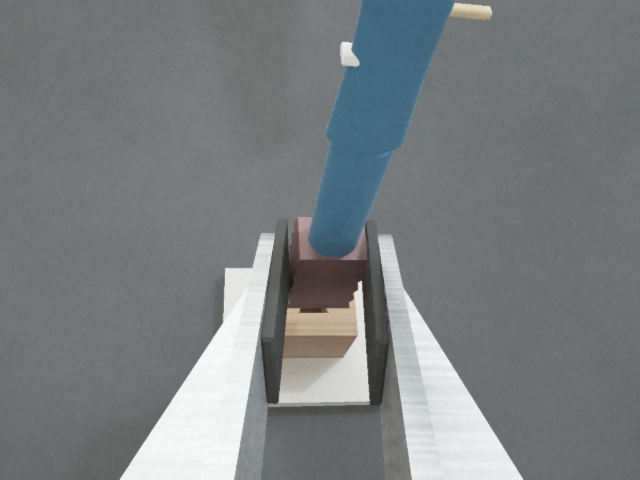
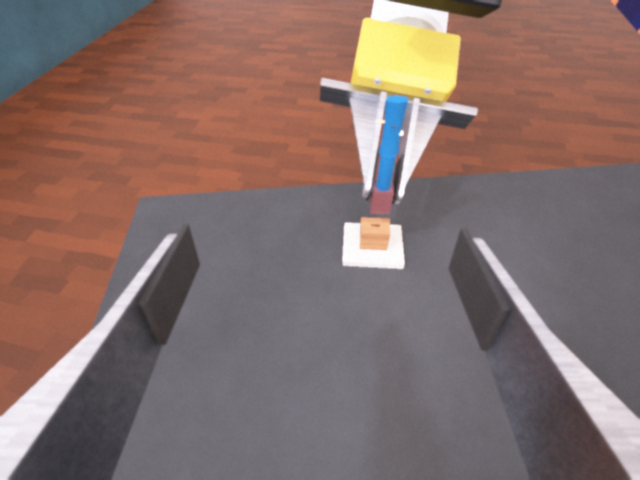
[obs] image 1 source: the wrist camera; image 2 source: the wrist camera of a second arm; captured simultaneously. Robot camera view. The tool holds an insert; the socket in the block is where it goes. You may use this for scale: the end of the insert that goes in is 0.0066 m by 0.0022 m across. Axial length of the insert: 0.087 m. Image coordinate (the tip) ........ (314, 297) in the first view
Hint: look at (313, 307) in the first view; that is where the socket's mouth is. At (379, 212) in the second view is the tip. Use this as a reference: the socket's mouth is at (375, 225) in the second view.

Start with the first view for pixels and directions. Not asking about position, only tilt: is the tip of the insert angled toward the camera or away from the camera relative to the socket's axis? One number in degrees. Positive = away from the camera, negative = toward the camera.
-2.9
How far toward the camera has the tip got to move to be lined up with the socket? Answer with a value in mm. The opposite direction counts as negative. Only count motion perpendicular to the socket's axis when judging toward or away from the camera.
-2.1
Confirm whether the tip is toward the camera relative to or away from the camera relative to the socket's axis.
toward
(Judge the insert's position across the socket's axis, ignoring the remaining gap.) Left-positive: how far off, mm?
0.7 mm
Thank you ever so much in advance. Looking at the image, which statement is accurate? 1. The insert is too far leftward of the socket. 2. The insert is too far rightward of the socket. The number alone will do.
1
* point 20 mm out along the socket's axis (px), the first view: (325, 274)
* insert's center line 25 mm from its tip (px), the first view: (332, 240)
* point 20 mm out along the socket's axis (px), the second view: (378, 205)
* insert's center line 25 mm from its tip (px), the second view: (383, 187)
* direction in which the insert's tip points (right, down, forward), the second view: [0.04, 0.59, 0.81]
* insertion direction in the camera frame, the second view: [0.03, 0.63, 0.78]
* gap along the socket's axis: 11.4 mm
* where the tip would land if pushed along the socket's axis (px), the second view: (377, 223)
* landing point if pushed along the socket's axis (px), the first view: (307, 314)
